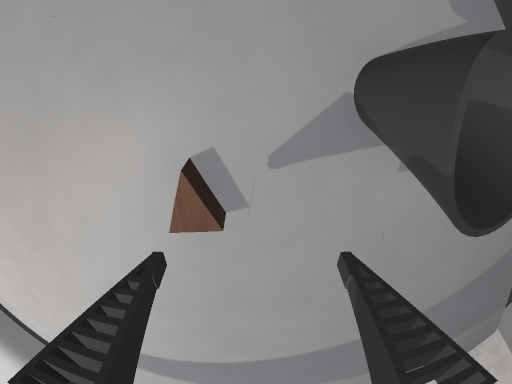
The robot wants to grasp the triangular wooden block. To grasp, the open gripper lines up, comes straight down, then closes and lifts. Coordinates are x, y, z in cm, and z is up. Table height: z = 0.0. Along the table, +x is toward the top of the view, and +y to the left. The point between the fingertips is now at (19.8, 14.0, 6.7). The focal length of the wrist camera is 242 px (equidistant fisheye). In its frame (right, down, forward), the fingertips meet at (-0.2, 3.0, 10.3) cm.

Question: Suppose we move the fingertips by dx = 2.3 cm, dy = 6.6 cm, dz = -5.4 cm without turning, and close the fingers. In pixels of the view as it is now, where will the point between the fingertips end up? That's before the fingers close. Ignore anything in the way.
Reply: (145, 167)

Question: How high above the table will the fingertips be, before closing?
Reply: 1.3 cm

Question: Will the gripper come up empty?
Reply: Yes.

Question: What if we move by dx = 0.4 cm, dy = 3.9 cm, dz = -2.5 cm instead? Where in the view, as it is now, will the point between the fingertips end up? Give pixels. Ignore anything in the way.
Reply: (177, 220)

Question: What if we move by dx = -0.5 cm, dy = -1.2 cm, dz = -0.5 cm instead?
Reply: (277, 260)

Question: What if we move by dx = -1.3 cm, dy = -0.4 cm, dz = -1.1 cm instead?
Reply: (260, 264)

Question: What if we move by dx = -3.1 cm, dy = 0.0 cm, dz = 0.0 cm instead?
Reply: (252, 302)
